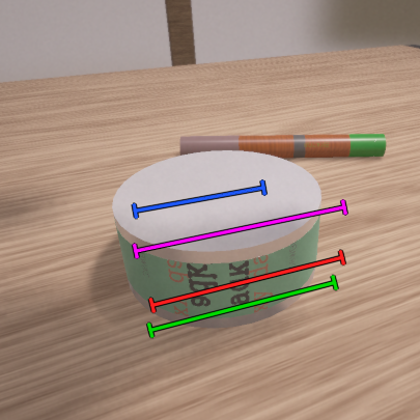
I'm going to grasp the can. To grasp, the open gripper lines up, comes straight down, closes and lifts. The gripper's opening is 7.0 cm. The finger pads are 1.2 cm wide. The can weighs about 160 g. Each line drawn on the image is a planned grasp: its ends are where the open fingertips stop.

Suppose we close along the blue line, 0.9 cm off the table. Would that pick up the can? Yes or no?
No
